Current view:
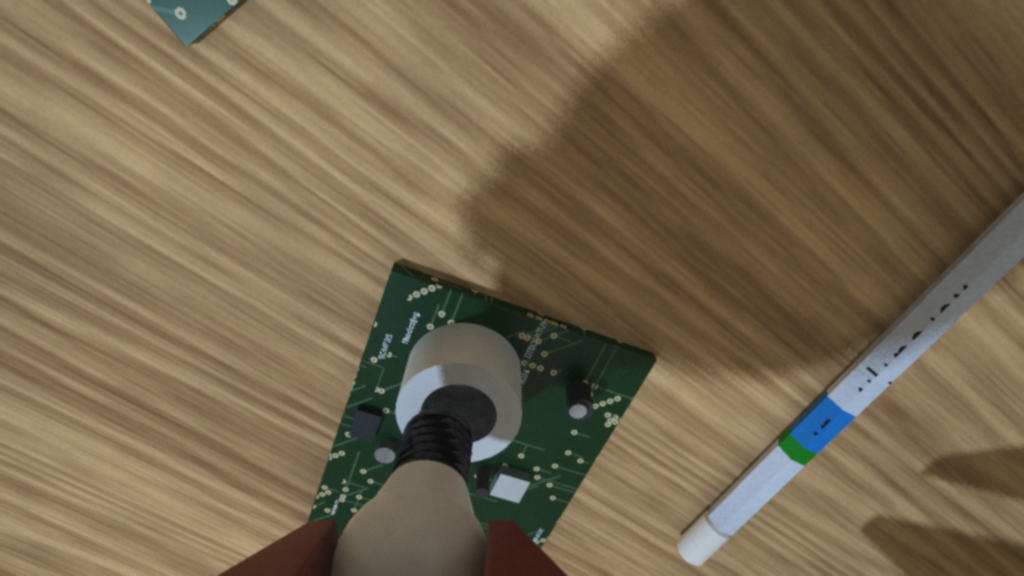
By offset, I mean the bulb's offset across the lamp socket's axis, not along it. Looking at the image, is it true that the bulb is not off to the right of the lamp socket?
Yes
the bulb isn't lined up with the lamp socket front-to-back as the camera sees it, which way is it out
back, away from the camera
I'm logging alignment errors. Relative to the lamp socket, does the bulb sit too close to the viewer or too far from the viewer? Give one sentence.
It sits too far from the viewer.
